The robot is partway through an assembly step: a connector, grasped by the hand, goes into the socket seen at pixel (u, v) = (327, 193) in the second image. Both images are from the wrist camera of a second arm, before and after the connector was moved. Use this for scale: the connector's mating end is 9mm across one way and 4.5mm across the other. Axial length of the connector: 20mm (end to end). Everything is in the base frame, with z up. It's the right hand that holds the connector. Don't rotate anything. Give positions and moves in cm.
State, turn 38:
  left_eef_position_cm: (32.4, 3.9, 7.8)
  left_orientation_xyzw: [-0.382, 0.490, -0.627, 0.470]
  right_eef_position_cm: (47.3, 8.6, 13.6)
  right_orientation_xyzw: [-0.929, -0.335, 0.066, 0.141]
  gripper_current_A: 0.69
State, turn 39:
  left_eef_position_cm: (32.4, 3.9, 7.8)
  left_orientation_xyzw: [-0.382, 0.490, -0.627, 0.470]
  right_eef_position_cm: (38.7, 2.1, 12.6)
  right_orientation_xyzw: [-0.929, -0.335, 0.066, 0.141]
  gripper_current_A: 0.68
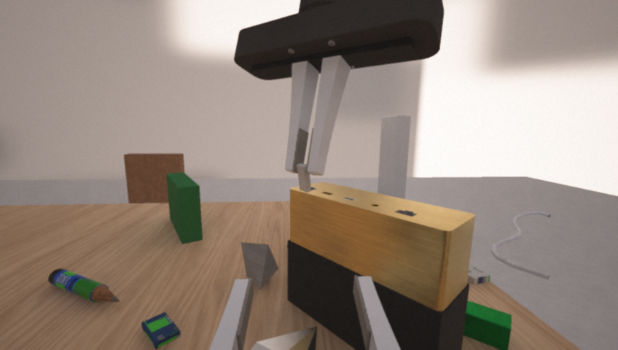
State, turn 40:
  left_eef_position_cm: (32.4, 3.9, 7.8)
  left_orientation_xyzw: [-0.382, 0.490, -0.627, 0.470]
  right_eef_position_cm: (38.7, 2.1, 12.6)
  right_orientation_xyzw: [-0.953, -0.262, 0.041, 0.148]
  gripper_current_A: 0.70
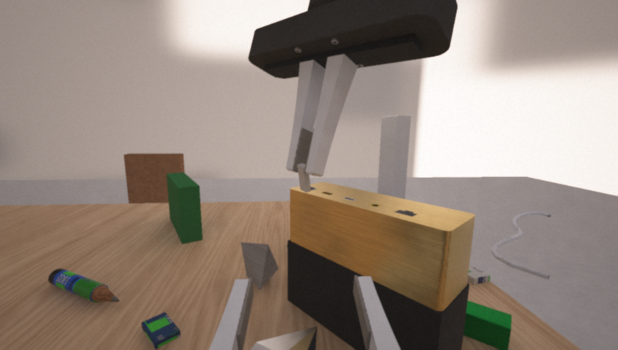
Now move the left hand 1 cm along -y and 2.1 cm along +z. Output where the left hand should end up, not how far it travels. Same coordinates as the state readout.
(32.4, 2.9, 9.9)
